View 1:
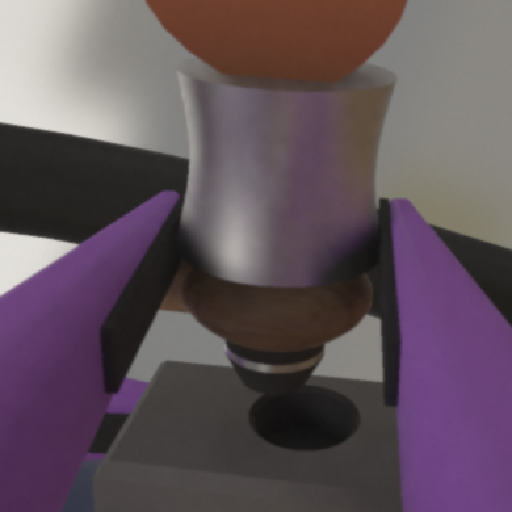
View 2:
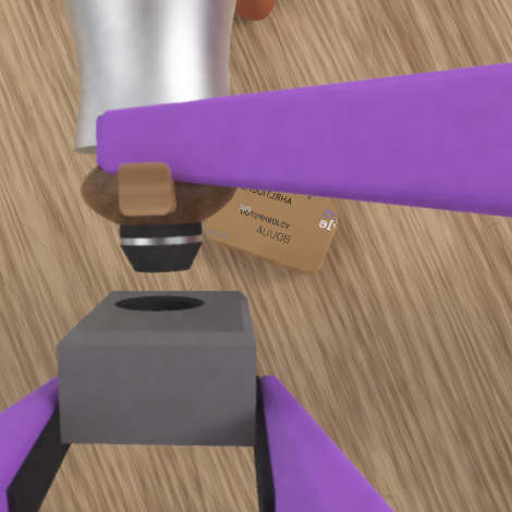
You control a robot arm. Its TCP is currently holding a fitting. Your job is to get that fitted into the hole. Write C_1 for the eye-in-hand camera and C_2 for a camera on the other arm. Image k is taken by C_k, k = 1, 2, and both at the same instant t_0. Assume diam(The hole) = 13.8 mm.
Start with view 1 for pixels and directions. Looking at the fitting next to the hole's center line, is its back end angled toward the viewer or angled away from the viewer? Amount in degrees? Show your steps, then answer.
If it were straight, the fitting would be seen about 58° from end-on
It's seen about 59° from end-on
Its back end leans 59 - 58 = 1° away from the viewer, so its leading end points toward the viewer
=> away, 1 degree

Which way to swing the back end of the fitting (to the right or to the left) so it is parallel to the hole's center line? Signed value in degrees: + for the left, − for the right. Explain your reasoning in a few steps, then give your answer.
Leading end at (273,376)
30 mm back along its center line: (283,162)
If it were straight, that would be at (275,164)
The difference has a component of 7.1 px to the right
At about 8.05 px/mm, that's 7.1 / 8.05 = 0.9 mm
Its back end leans asin(0.9 / 30) = 2° that way, so its leading end points to the left
=> 2

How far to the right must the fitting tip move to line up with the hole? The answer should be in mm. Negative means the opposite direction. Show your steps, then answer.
Leading end at (273,376), hole at (304,415)
Gap along the axis ≈ 6.3 mm
Pushed straight in, it lands at (273,416)
Its miss has a component of 31.3 px to the left
Scale that way ≈ 7.28 px/mm
Offset = 31.3 / 7.28 = 4.3 mm
=> 4.3

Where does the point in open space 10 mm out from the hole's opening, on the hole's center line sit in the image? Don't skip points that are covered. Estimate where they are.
(306,351)

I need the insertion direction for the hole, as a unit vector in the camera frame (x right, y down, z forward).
[-0.02, 0.95, 0.31]

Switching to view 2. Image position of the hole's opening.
(159,303)

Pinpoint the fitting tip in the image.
(162,269)

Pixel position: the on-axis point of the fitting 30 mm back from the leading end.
(154,76)

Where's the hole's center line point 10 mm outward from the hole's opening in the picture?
(159,244)

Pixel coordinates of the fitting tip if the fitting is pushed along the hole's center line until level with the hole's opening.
(162,307)

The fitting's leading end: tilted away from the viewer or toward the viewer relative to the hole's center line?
toward

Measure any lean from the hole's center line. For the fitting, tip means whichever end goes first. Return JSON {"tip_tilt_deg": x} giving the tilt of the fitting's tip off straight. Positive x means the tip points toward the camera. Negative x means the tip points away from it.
{"tip_tilt_deg": 2}
